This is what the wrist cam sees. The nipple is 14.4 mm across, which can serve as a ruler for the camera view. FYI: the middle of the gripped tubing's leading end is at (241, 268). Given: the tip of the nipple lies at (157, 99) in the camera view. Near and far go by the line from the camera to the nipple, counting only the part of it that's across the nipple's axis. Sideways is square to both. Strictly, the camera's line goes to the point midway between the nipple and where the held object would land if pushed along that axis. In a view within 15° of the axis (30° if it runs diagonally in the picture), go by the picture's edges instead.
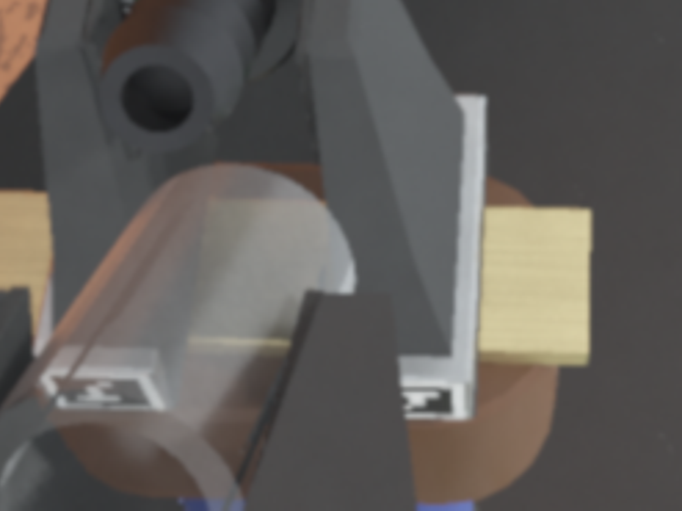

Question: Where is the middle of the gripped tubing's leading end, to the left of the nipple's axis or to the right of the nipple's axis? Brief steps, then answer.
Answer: Leading end at (241, 268), nipple at (157, 99)
Gap along the axis ≈ 22.3 mm
Pushed straight on, it lands at (281, 156)
Its miss has a component of 136.7 px to the right
Scale that way ≈ 10.29 px/mm
Offset = 136.7 / 10.29 = 13.3 mm
=> right
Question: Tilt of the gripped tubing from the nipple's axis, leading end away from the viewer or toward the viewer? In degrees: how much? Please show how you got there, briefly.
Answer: If it were straight, the gripped tubing would be seen about 30° from end-on
It's seen about 34° from end-on
Its back end leans 34 - 30 = 4° away from the viewer, so its leading end points toward the viewer
=> toward, 4°
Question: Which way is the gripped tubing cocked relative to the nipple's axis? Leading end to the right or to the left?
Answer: right
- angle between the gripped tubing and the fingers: 7°
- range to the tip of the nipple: 16.7 cm
